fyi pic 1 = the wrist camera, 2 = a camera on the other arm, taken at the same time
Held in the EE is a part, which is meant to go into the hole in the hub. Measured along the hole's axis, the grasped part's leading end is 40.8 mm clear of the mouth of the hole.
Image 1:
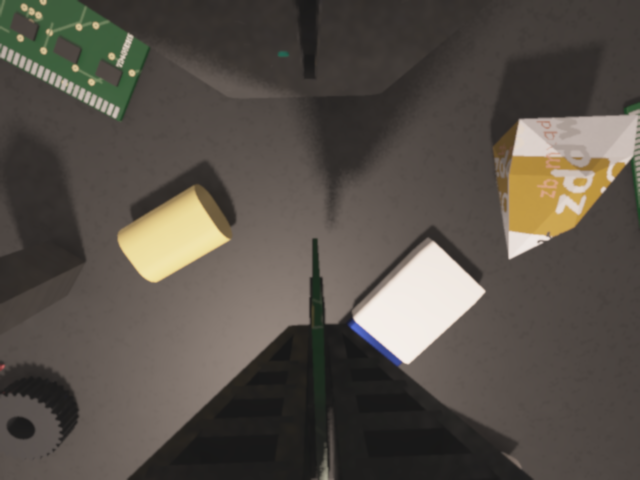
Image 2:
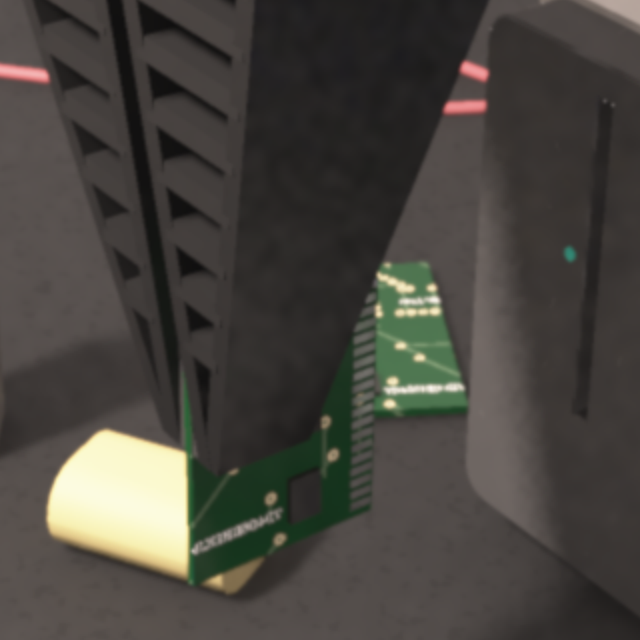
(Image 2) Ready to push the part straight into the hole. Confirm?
Yes. It's lined up and straight, so slide it straight in.
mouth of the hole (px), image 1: (309,52)
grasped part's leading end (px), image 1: (315,267)
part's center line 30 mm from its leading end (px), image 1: (319,390)
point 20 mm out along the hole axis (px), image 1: (312,165)
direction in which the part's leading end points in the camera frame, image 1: [-0.03, -0.97, -0.26]
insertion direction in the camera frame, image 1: [-0.03, -0.97, -0.26]
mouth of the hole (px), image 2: (591,266)
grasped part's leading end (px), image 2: (373,351)
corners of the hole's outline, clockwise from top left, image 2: (597,98), (611,105), (585,421), (572,413)
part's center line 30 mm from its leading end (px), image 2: (191,421)
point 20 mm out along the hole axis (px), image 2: (488,305)
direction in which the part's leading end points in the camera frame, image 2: [0.78, -0.27, 0.56]
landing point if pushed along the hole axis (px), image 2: (591,268)
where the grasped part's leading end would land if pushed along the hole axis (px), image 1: (309,52)
